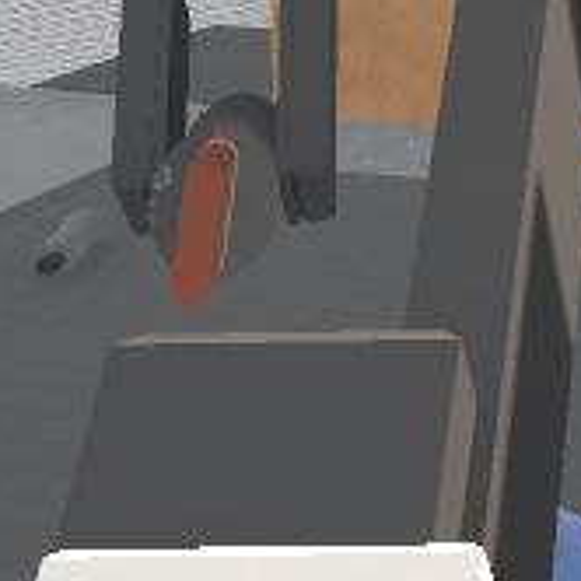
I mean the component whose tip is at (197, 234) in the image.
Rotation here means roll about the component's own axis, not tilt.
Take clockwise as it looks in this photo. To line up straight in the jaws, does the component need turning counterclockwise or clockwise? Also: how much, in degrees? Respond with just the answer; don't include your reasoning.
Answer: Counterclockwise, 9°
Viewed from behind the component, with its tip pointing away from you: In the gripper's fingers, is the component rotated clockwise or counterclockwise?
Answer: Counterclockwise
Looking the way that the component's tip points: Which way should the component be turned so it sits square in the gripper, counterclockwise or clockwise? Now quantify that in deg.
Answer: Clockwise, 9°
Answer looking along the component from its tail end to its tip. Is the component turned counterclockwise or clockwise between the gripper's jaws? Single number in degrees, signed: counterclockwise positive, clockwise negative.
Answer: 9
